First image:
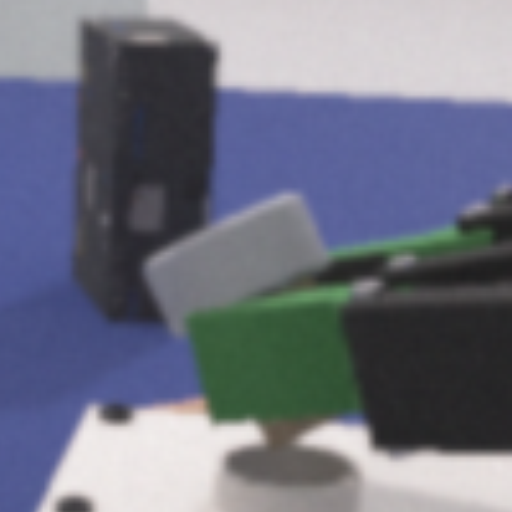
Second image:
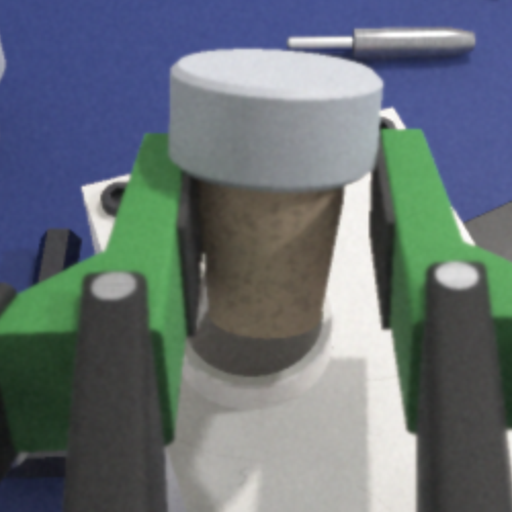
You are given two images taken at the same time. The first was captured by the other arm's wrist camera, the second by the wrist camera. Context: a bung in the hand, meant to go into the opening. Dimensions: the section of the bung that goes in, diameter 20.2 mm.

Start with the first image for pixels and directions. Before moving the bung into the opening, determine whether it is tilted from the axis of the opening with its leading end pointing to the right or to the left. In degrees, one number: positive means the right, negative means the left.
29

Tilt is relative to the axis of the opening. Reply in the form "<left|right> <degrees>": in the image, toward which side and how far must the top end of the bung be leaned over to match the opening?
right 29

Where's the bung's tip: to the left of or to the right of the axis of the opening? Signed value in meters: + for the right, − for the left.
0.0042

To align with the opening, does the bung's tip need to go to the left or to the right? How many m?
0.0042 m left

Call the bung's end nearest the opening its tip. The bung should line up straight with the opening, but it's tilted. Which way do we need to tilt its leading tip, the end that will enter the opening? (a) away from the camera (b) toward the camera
a

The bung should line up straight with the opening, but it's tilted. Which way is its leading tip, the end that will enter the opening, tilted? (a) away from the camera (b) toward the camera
b

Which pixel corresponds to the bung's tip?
(315, 428)

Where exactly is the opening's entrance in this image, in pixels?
(287, 463)

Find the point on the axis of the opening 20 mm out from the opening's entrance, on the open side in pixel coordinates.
(294, 345)

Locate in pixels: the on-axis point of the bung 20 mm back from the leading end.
(262, 317)

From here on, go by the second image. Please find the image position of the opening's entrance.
(253, 314)

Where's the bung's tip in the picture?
(265, 313)

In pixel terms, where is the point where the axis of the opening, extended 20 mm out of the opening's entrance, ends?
(253, 235)

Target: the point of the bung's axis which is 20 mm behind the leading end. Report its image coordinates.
(272, 181)

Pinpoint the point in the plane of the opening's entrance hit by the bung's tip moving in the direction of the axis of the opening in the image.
(265, 336)

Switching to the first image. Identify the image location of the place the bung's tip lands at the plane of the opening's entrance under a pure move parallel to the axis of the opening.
(313, 465)

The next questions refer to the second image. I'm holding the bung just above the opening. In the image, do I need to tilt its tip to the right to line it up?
Yes

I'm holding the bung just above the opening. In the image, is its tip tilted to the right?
No
